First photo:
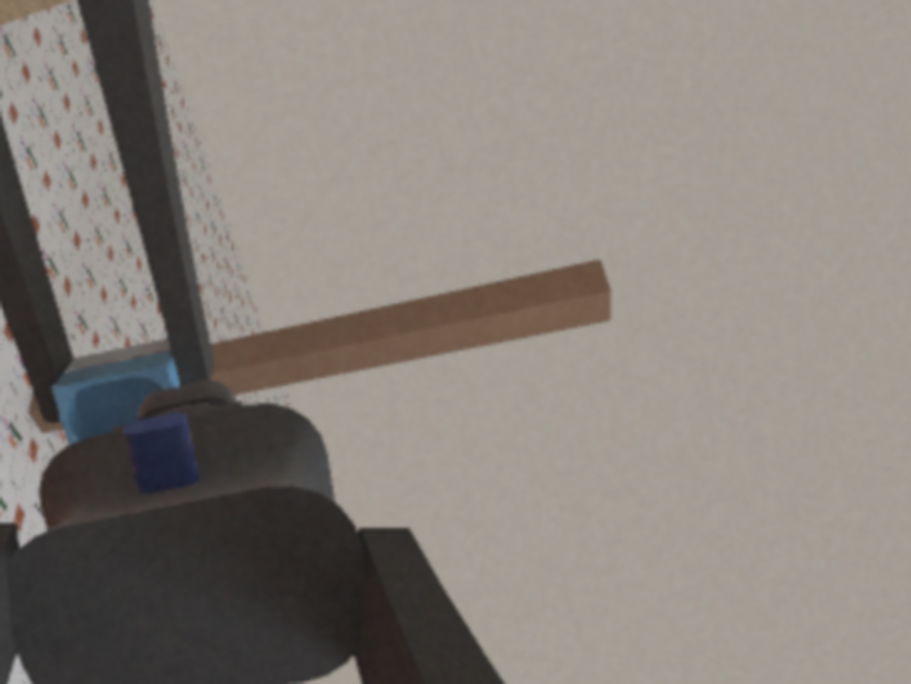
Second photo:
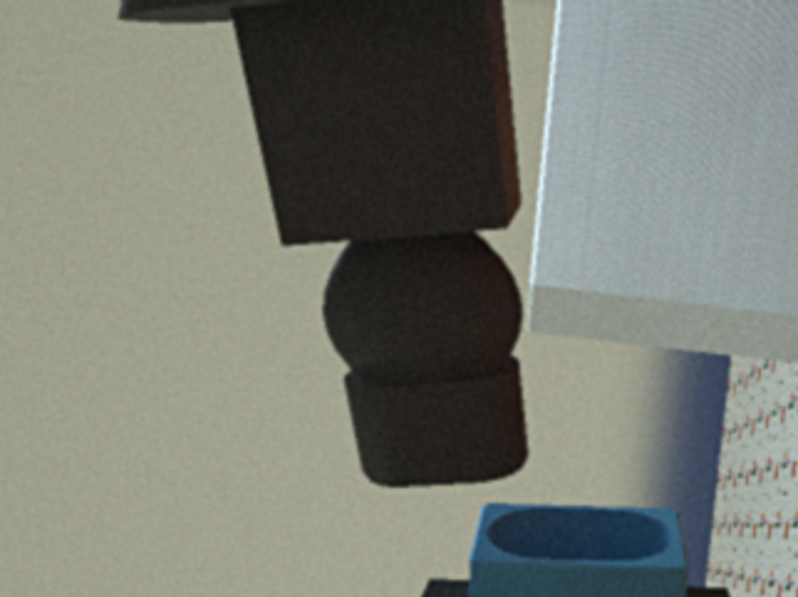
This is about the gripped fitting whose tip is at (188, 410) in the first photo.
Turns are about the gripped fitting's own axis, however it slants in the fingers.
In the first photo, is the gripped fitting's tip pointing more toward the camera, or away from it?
away

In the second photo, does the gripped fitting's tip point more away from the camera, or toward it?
away

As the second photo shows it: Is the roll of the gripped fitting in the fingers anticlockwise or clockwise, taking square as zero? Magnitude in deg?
anticlockwise, 13 degrees
